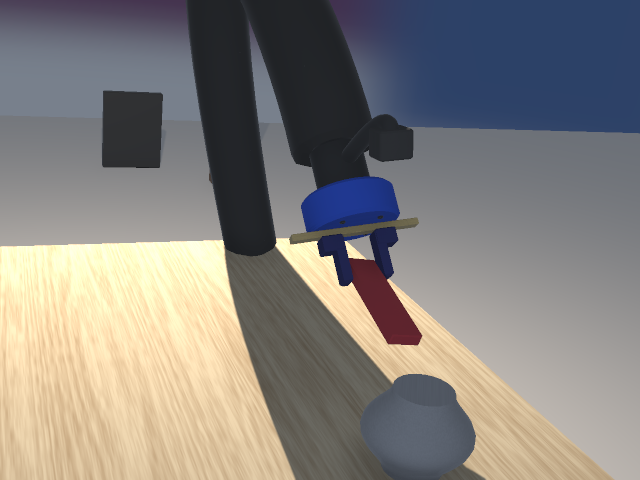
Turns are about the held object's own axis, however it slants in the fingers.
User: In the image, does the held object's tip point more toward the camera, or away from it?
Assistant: toward
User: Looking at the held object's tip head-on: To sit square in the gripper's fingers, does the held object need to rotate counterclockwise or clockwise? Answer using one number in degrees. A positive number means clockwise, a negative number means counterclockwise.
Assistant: -15.4
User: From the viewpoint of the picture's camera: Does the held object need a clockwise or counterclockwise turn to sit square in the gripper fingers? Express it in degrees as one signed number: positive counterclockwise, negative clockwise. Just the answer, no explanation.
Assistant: 15.4
